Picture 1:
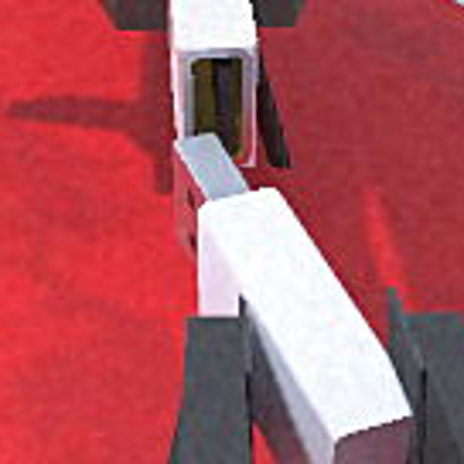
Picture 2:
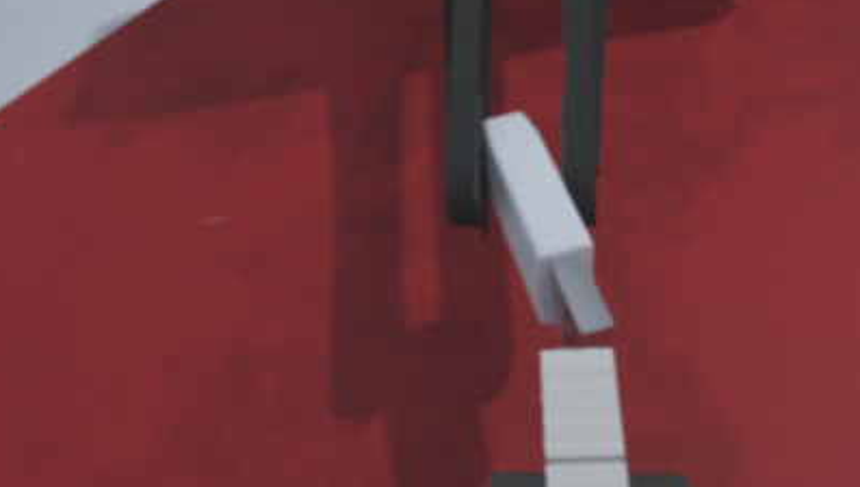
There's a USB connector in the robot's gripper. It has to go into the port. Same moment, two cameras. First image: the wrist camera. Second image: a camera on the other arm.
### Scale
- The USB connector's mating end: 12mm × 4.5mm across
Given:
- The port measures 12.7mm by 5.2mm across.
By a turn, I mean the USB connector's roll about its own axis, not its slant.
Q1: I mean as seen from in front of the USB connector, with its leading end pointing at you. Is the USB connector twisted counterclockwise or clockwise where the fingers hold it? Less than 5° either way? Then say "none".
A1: none

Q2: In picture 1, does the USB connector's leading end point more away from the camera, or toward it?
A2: Away

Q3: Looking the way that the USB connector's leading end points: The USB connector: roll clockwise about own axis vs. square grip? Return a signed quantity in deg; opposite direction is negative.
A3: 0.2
